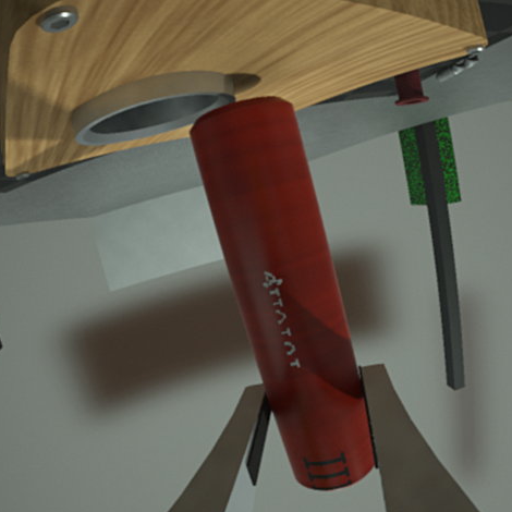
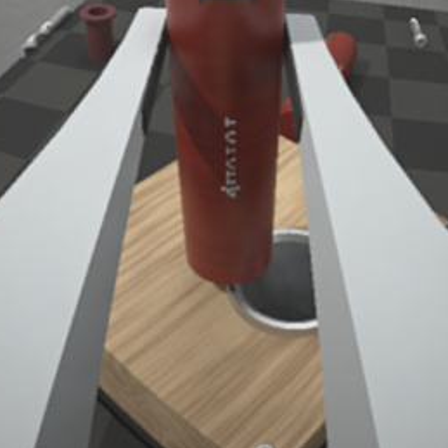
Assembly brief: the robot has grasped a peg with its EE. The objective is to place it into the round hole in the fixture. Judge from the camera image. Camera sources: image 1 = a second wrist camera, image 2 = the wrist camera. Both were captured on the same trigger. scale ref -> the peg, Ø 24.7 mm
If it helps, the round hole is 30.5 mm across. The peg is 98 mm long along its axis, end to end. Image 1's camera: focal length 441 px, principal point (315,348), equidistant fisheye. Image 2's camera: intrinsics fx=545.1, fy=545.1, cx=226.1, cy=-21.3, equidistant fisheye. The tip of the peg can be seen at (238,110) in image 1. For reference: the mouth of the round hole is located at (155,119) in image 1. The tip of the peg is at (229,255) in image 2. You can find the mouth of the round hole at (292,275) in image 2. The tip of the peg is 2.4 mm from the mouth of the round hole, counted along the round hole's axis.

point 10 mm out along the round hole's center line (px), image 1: (164,160)
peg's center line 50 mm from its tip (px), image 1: (292,310)
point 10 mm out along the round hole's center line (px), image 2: (296,254)
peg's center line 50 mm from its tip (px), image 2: (227,120)
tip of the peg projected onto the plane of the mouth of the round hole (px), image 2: (228,260)
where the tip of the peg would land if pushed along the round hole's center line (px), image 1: (236,101)
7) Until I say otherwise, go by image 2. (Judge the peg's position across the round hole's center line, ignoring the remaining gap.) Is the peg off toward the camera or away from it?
away
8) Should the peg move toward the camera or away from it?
toward
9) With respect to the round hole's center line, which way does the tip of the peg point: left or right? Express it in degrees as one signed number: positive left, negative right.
-2.8
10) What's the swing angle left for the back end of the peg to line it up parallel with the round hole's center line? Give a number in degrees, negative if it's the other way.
-2.8
